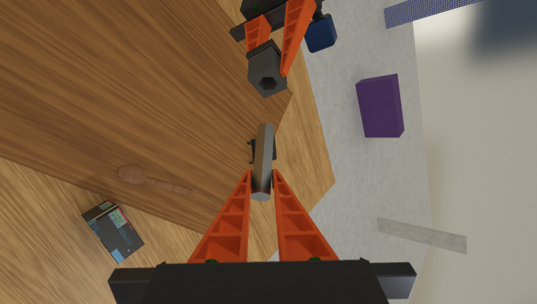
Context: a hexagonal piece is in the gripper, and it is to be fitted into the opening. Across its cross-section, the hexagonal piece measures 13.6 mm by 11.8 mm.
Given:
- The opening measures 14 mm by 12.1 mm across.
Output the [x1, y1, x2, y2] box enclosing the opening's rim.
[258, 77, 276, 90]

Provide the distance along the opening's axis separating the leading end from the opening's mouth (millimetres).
28 mm

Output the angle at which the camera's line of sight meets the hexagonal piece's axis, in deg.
48.6°

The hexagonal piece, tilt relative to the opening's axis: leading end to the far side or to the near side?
Far side

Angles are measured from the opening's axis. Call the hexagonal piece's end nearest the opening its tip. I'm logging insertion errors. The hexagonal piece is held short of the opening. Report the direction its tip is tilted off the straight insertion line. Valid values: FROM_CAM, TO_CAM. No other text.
FROM_CAM

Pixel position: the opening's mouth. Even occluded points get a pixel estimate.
(267, 84)

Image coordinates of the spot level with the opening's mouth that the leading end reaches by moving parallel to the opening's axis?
(266, 99)

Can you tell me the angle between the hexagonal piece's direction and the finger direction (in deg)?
28.4°

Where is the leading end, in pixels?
(265, 128)

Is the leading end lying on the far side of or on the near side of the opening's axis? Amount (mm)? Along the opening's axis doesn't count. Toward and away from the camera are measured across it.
Far side, 16 mm

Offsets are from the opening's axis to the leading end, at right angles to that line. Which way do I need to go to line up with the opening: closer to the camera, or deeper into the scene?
Closer to the camera.

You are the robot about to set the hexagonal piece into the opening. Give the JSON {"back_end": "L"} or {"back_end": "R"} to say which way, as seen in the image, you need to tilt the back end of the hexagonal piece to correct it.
{"back_end": "R"}

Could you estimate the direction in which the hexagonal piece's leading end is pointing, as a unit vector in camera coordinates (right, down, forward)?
[0.06, -0.81, 0.59]

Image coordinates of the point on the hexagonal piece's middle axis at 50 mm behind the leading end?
(261, 189)
